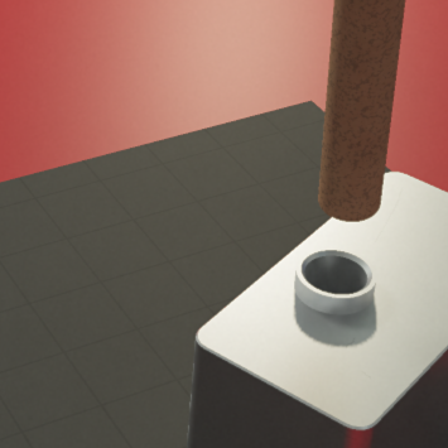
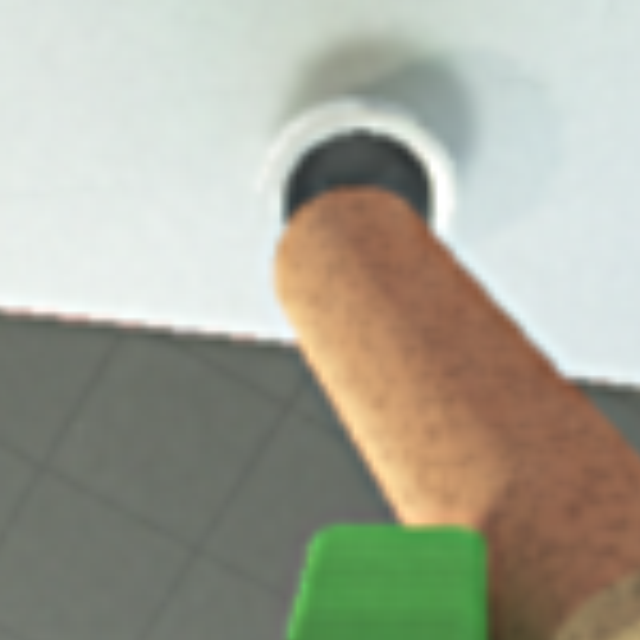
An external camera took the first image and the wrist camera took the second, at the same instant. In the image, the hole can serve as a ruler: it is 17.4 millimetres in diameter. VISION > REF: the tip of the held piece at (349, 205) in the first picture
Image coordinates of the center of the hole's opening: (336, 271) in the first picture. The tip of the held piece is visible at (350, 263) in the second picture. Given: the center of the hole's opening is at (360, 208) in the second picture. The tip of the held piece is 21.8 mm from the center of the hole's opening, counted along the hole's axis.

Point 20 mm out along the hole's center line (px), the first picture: (344, 213)
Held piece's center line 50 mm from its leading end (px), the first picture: (363, 61)
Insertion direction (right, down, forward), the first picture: [-0.03, 0.83, 0.55]
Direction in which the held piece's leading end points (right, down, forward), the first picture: [0.03, 0.74, 0.67]
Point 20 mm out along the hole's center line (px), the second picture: (367, 260)
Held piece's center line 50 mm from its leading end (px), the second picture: (473, 430)
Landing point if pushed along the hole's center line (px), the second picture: (344, 206)
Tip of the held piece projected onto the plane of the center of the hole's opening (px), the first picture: (339, 268)

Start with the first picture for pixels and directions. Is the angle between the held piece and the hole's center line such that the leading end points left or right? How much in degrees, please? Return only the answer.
Right, 2°

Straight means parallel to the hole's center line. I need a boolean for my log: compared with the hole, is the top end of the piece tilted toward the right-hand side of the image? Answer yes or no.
no

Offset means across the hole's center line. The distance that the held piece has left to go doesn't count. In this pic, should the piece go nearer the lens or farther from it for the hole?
Nearer

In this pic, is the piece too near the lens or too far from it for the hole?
Too far

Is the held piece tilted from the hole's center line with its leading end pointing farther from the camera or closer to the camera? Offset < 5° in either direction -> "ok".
Farther

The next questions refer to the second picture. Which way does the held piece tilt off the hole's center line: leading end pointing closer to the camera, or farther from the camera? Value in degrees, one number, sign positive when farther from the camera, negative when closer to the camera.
0
